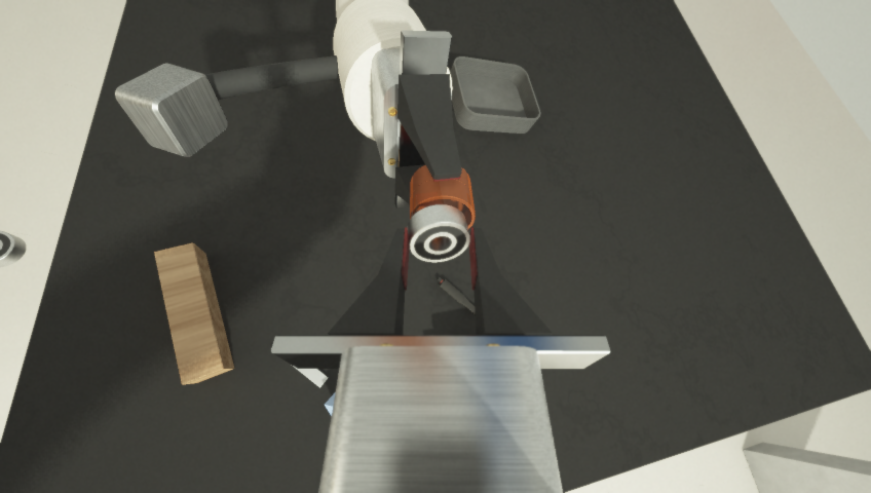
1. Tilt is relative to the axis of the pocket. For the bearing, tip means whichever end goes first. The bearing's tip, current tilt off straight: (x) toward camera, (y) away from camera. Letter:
y
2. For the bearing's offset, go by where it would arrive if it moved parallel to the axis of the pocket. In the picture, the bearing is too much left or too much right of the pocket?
Too much left
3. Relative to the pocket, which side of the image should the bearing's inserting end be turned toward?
Right
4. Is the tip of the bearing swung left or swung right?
It's swung left.
